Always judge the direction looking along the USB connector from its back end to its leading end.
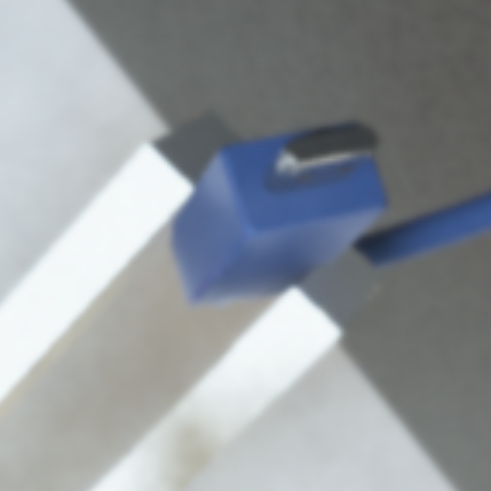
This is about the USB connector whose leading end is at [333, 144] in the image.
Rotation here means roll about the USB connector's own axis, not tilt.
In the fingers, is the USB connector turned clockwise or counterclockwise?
counterclockwise
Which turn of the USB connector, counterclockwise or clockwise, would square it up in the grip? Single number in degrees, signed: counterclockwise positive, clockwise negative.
-30.6
